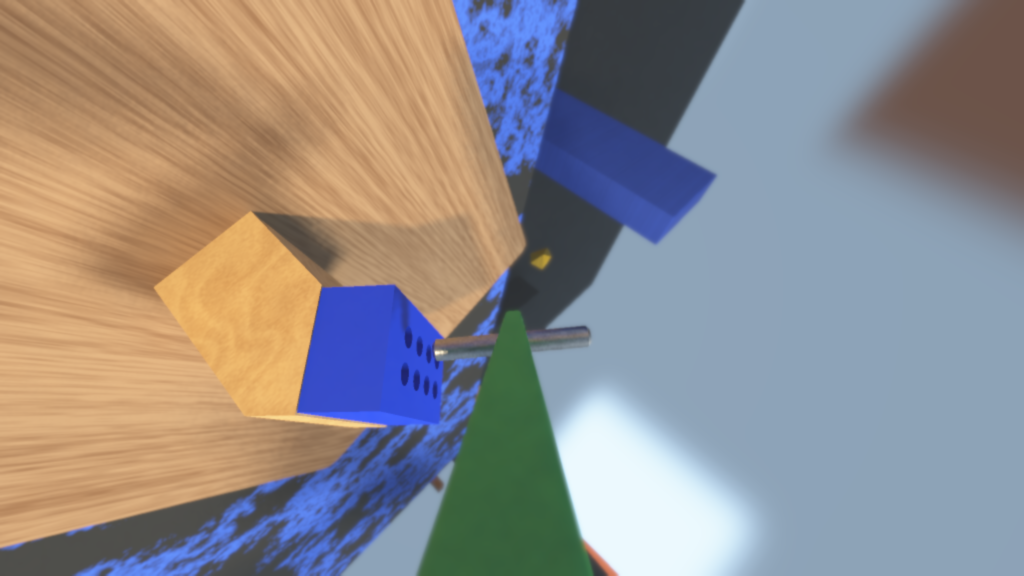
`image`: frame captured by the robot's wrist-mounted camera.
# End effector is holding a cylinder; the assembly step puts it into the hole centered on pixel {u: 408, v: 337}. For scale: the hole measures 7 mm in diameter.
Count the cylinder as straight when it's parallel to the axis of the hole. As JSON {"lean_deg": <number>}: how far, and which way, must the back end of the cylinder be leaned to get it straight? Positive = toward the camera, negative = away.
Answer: {"lean_deg": 3}
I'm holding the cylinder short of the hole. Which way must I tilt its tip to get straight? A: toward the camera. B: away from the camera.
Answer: B
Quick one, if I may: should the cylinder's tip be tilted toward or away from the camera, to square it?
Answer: Away
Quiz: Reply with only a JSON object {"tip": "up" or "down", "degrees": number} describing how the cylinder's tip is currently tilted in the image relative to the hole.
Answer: {"tip": "down", "degrees": 3}
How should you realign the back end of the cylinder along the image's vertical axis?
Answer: Tilt it down
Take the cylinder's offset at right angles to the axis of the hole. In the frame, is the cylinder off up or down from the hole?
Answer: down
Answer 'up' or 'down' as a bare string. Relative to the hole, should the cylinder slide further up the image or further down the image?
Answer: up
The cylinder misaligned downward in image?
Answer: Yes
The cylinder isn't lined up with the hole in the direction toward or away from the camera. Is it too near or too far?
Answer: Too near
